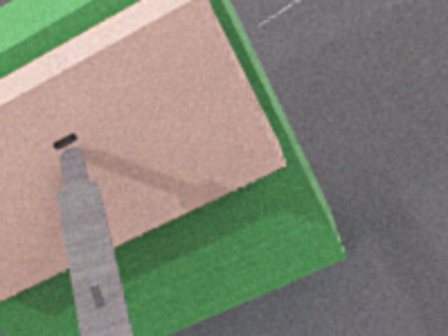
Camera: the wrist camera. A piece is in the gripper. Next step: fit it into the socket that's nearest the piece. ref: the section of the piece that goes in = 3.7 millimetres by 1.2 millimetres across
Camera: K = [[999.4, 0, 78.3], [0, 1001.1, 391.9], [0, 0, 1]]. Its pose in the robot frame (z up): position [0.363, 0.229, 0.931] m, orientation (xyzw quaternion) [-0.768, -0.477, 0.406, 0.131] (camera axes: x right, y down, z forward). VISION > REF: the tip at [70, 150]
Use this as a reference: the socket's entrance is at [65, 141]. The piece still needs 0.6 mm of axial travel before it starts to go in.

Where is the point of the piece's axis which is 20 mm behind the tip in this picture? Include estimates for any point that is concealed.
[85, 224]
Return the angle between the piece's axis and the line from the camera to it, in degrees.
30
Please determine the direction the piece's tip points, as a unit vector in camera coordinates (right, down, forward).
[-0.11, -0.68, 0.73]
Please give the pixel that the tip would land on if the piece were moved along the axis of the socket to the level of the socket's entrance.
[70, 147]
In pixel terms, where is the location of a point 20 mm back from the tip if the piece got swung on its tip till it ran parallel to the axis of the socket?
[74, 231]
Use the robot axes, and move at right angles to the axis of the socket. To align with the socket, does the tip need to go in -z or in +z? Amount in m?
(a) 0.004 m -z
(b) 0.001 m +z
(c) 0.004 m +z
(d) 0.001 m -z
b
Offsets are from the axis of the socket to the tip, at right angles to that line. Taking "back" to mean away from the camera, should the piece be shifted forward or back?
forward
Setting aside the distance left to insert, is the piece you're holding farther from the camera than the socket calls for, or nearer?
Farther
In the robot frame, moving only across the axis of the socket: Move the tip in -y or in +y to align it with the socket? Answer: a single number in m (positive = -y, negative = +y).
0.000
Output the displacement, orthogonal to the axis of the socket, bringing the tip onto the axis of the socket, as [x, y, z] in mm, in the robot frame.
[0.0, -0.1, 1.3]
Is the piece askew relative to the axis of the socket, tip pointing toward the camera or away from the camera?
away
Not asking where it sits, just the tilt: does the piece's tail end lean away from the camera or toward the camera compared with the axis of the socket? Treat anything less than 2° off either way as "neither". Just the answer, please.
toward
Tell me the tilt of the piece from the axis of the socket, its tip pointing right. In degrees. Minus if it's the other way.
-4
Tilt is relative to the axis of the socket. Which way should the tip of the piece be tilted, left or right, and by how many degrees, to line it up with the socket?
Right, 4 degrees
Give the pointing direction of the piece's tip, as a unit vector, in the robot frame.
[-0.99, 0.12, -0.01]
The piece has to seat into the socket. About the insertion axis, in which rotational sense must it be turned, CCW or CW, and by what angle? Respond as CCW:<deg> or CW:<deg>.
CCW:16
